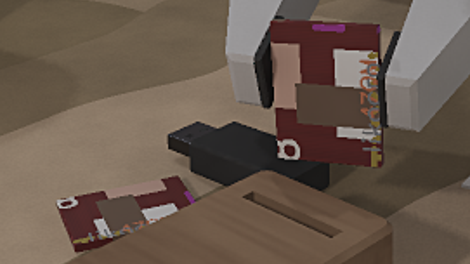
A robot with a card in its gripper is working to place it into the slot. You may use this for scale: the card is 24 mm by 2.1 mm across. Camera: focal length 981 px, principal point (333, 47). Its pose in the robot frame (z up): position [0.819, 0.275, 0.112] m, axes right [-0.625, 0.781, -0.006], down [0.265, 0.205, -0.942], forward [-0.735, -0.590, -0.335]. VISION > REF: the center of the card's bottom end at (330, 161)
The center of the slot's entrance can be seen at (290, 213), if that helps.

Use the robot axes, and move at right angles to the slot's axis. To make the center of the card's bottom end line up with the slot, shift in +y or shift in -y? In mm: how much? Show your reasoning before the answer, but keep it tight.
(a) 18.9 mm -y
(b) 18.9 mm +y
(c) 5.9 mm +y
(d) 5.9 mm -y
Move right ≈ -8.6 mm, along [-0.65, 0.76, 0.00]
Move away from the camera ≈ -19.1 mm, along [-0.76, -0.65, 0.00]
y: -8.6 × 0.76 + -19.1 × -0.65 = 5.9 mm
Answer: c
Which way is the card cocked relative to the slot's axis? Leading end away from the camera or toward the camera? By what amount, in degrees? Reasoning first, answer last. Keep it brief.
If it were straight, the card would be seen about 64° from end-on
It's seen about 66° from end-on
Its top leans 66 - 64 = 2° away from the camera, so its leading end points toward the camera
Answer: toward, 2°
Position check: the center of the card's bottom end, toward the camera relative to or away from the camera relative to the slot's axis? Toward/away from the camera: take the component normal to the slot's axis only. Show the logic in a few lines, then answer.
Leading end at (330, 161), slot at (290, 213)
Gap along the axis ≈ 2.2 mm
Pushed straight in, it lands at (330, 170)
Its miss has a component of 42.4 px away from the camera
Scale that way ≈ 2.22 px/mm
Offset = 42.4 / 2.22 = 19.1 mm
Answer: away
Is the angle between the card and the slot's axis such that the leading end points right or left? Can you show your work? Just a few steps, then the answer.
Leading end at (330, 161)
30 mm back along its center line: (324, 31)
If it were straight, that would be at (329, 32)
The difference has a component of 5.0 px left
At about 4.73 px/mm, that's 5.0 / 4.73 = 1.1 mm
Its top leans asin(1.1 / 30) = 2° that way, so its leading end points right
Answer: right
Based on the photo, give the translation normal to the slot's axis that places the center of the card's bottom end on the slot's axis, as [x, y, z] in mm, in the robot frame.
[20.1, 5.8, 0.0]
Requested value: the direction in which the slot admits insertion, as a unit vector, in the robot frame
[0.00, 0.00, -1.00]
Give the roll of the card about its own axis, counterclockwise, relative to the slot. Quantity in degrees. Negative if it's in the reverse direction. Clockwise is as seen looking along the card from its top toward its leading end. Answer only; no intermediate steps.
24
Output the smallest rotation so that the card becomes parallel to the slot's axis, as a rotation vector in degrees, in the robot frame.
[-3, 0, 0]
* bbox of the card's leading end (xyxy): [278, 154, 384, 168]
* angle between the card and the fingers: 67°
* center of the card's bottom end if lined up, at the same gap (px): (290, 203)
